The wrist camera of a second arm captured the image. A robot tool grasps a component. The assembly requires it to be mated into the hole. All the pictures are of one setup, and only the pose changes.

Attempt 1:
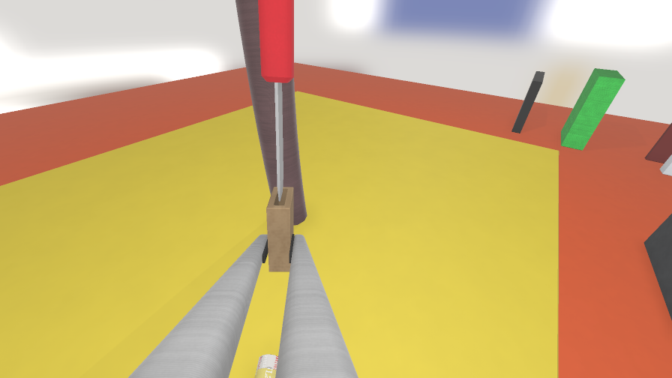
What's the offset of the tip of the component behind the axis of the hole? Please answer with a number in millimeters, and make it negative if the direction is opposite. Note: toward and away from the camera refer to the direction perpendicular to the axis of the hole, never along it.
0.2
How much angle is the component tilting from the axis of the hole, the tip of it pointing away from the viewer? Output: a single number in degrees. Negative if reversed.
0
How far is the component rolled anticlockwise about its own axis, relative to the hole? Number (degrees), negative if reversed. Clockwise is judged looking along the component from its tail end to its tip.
0
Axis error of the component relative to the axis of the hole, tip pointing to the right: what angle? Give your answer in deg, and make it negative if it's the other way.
0

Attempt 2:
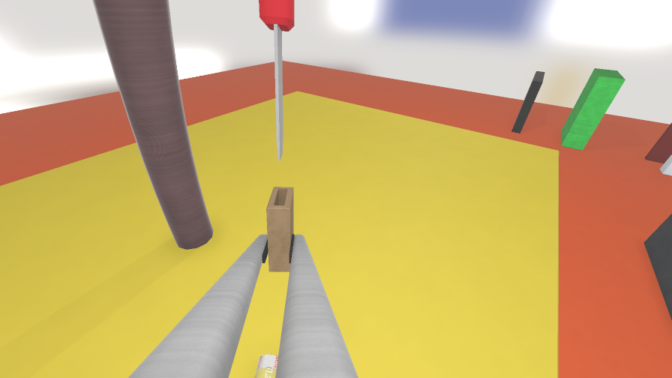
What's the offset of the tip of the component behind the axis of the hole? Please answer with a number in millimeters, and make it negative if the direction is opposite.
0.0
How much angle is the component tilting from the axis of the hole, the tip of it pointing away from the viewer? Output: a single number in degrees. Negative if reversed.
0
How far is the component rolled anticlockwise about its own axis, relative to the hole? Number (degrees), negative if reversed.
0
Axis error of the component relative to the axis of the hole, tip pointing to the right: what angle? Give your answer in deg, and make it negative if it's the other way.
0

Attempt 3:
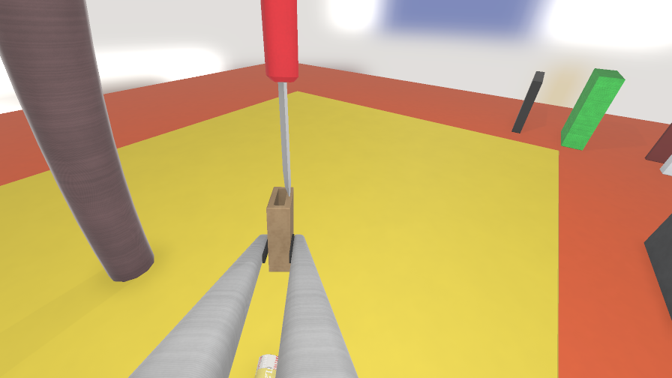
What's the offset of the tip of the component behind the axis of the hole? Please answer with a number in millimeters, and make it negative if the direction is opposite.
4.6
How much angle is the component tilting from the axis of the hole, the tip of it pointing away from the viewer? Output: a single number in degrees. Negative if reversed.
3
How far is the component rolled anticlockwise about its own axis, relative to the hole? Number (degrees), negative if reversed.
14
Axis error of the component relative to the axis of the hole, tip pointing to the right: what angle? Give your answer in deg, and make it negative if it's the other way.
2

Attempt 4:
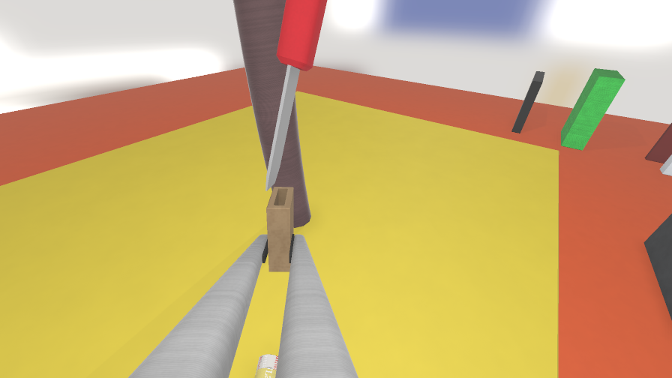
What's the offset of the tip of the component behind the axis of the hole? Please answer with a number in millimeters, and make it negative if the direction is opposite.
-4.5
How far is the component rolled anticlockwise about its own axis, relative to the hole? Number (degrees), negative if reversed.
-10
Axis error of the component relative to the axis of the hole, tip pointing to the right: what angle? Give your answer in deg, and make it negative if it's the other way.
-12

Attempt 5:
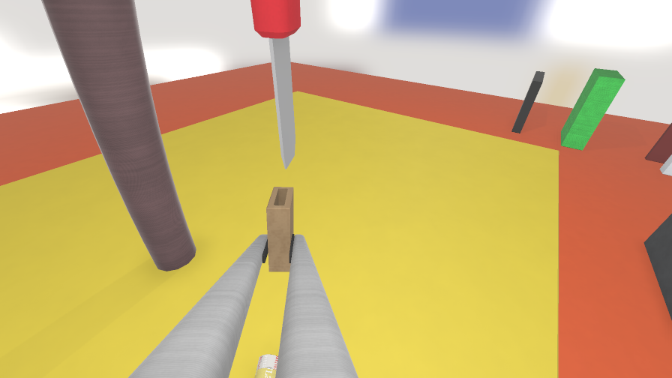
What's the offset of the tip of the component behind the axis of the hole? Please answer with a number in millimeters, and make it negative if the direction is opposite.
-0.8
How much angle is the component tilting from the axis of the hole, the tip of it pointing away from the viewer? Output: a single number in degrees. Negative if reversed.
16
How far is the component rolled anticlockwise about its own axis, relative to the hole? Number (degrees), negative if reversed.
-15
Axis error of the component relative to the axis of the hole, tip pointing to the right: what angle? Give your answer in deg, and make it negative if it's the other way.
4

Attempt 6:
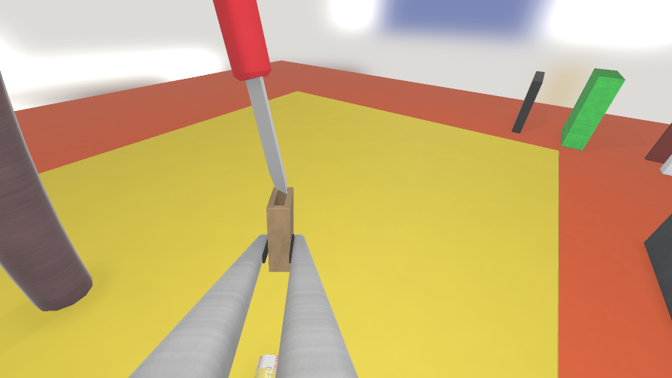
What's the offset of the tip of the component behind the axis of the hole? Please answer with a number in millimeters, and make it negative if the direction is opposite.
2.5
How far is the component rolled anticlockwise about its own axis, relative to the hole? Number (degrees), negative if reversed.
33
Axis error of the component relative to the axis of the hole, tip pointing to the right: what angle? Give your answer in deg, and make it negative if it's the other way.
12

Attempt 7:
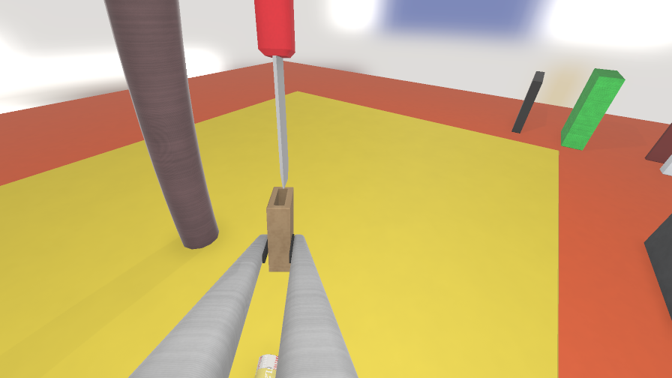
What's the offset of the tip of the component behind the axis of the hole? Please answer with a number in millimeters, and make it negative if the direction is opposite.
-6.3
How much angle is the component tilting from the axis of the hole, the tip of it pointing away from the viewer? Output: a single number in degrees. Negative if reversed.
0
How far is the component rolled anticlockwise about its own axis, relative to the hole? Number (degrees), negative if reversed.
-3
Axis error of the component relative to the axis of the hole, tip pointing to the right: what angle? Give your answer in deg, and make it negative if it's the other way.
2

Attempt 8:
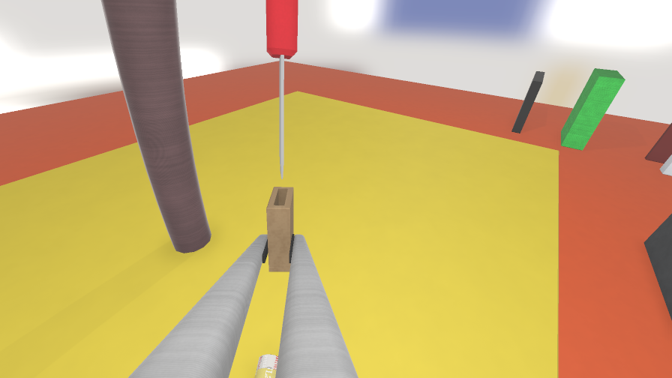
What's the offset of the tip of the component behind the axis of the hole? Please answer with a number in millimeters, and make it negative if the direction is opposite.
2.9
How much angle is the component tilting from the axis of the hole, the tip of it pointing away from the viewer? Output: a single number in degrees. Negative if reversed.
-2
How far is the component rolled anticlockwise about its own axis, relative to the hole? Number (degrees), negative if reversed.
9
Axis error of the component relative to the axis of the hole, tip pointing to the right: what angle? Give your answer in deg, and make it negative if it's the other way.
-1
